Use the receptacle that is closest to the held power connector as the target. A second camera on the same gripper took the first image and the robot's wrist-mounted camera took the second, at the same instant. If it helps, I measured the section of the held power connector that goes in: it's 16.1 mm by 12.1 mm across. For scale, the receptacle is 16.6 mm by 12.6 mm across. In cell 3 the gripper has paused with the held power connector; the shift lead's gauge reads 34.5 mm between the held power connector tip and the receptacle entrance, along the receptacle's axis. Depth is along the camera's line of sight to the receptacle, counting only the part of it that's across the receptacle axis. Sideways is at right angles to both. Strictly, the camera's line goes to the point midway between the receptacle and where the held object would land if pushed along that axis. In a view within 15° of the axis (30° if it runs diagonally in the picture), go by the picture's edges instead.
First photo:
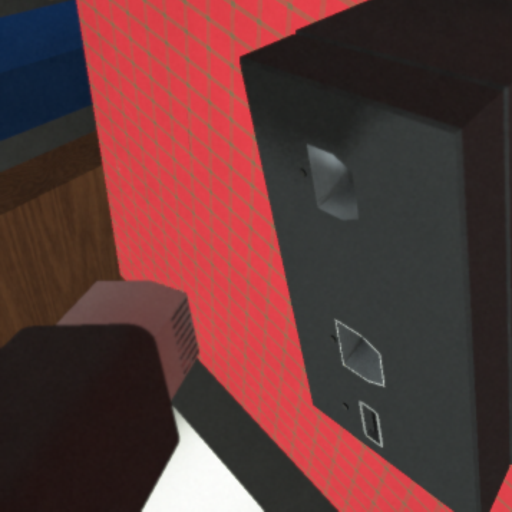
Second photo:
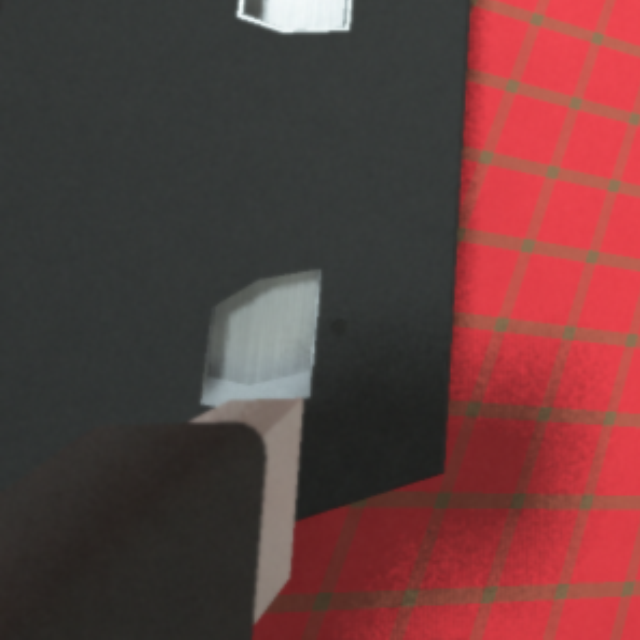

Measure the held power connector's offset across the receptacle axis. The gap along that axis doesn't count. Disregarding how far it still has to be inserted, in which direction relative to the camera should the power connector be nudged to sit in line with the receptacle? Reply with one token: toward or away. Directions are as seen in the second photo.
toward

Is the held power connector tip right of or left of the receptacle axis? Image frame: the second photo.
left

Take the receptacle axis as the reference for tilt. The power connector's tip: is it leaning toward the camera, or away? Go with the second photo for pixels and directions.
toward
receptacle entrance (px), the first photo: (333, 186)
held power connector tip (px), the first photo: (152, 323)
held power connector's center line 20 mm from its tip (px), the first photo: (26, 491)
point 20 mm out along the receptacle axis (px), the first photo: (243, 257)
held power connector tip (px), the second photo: (236, 486)
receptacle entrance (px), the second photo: (262, 343)
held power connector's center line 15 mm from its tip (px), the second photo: (105, 618)
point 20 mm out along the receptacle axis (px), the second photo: (254, 404)
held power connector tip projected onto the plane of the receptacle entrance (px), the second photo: (255, 357)
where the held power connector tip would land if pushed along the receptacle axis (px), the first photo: (334, 181)
